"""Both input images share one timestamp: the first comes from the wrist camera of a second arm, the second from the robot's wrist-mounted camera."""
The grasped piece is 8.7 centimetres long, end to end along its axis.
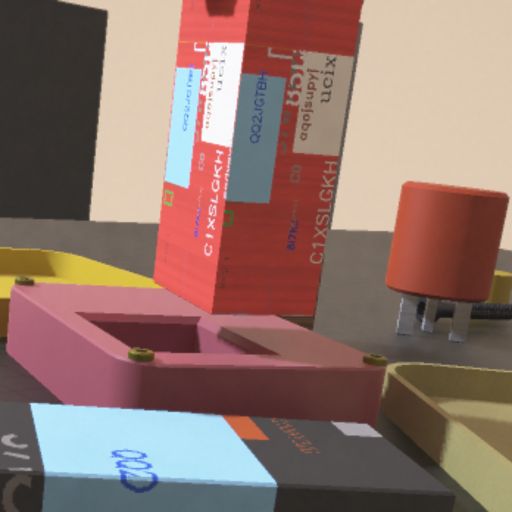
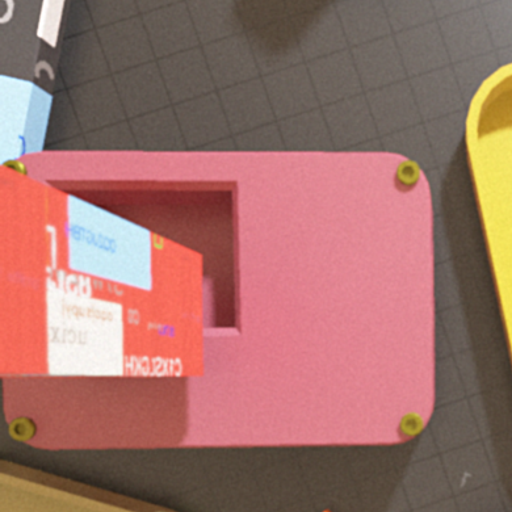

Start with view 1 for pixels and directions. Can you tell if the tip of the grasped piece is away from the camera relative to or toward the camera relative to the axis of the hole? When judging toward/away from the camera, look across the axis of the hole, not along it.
Away
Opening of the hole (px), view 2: [143, 258]
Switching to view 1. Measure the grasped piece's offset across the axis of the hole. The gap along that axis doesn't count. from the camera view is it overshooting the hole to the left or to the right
to the right
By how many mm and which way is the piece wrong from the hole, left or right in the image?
14 mm right
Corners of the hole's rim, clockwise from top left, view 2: [51, 187], [230, 188], [233, 327], [56, 329]
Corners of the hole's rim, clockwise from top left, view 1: [82, 313], [198, 317], [271, 353], [141, 350]
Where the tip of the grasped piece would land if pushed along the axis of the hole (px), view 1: [225, 334]
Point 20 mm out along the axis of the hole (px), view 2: [106, 245]
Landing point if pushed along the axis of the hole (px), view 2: [141, 318]
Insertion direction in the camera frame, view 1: [-0.11, 0.95, 0.29]
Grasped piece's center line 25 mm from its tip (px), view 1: [242, 204]
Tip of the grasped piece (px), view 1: [230, 298]
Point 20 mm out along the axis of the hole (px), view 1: [181, 257]
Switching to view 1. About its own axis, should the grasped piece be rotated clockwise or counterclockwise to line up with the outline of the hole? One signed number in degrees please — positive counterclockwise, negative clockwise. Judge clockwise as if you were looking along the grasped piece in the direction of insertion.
0.0
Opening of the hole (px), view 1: [172, 332]
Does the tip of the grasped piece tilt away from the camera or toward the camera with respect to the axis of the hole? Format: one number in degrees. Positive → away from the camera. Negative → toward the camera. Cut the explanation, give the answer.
2.6
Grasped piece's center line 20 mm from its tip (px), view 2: [78, 308]
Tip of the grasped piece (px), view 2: [124, 316]
